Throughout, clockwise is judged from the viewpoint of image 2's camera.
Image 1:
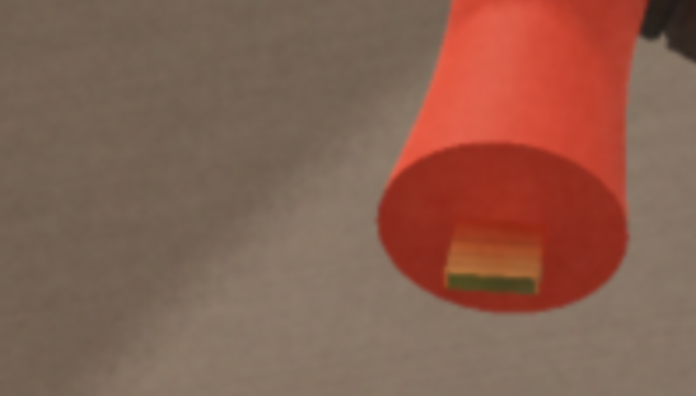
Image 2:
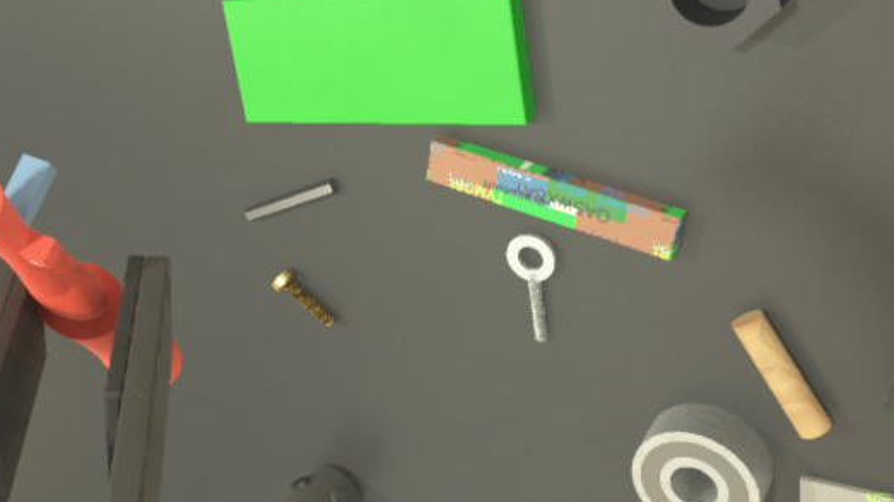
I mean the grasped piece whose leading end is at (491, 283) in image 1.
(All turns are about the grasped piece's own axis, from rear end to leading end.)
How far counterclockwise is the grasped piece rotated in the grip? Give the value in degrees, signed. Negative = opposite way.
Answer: -23
